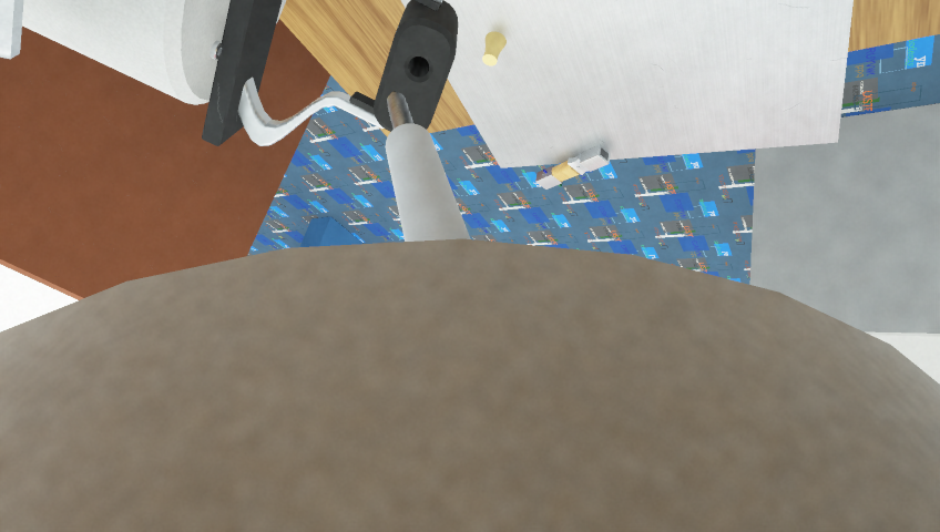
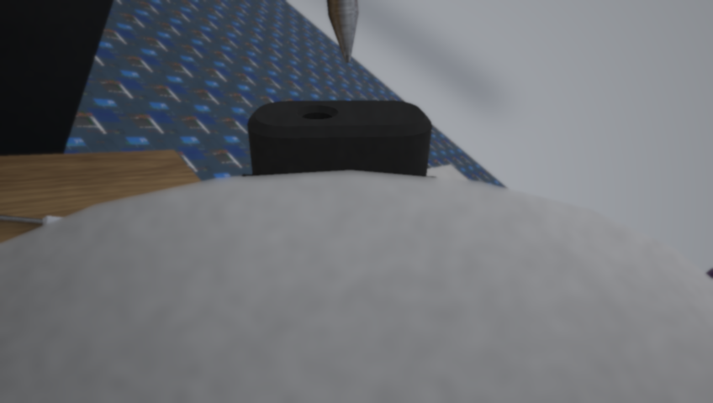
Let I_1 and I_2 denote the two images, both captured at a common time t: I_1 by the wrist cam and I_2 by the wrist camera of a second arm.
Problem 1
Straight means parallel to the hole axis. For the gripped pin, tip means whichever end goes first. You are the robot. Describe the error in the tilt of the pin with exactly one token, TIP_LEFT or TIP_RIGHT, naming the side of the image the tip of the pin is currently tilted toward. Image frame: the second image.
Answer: TIP_RIGHT
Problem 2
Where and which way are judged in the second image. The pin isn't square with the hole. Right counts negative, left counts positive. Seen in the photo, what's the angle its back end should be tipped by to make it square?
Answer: -6°
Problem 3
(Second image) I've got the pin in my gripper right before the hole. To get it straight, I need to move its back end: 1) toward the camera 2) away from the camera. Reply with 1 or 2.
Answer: 1
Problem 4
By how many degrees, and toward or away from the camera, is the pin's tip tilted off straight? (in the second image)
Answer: 10 degrees, toward the camera.
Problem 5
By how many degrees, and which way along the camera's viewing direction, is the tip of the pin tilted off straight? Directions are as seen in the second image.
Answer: 10° toward the camera
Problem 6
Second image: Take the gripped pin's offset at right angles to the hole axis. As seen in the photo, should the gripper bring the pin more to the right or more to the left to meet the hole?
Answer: It should bring it more to the left.
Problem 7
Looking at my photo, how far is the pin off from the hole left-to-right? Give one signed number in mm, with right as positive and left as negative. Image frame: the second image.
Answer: +5.4 mm
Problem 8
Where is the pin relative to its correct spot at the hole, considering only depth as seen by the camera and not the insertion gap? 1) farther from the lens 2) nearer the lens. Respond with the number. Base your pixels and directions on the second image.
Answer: 2
